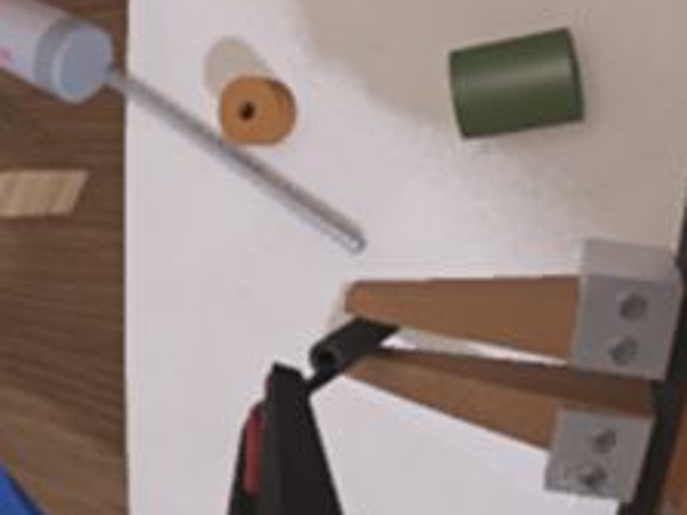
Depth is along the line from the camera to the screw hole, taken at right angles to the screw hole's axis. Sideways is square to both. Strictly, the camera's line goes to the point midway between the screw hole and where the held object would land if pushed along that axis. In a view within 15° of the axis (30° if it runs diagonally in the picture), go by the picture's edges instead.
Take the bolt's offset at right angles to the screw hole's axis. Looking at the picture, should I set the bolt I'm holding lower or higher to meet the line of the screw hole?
higher
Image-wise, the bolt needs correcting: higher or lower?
Higher
